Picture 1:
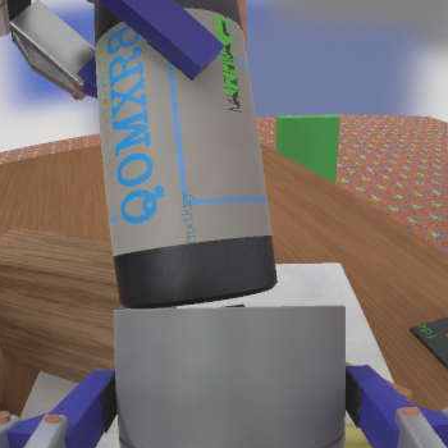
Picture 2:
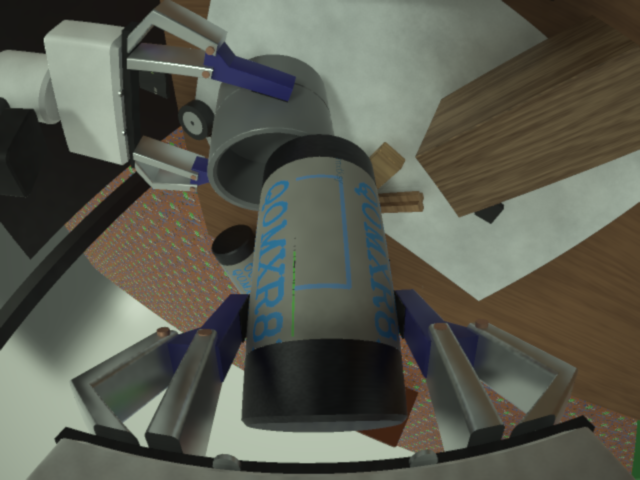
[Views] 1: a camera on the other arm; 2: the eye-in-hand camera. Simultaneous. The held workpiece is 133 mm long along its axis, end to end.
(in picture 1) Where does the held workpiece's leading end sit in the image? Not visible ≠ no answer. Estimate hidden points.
x=199, y=296
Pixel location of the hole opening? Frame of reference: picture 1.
x=229, y=307
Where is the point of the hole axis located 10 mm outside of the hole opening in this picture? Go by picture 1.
x=228, y=278
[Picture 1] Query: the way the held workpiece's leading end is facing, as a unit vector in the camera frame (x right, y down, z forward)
[0.12, 0.99, 0.10]
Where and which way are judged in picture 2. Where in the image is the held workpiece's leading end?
x=318, y=175
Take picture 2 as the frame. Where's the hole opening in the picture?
x=273, y=176
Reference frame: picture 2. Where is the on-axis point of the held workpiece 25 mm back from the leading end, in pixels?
x=319, y=208
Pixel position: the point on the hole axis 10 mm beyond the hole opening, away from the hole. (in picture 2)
x=274, y=189
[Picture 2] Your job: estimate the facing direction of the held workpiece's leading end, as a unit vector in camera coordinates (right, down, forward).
[-0.01, -0.81, 0.59]
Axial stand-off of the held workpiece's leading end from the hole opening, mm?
5 mm
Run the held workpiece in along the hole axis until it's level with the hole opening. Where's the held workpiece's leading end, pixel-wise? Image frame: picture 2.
x=317, y=169
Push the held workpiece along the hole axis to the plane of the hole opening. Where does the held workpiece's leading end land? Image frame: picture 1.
x=199, y=308
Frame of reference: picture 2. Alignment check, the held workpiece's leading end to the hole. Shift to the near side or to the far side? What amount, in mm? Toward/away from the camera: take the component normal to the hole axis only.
3 mm to the far side
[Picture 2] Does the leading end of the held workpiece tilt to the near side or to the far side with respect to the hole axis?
Far side
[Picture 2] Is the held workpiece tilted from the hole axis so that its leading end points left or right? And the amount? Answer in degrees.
4 deg right
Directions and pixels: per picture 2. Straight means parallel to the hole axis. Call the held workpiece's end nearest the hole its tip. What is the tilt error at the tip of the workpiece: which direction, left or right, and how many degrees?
Right, 4°
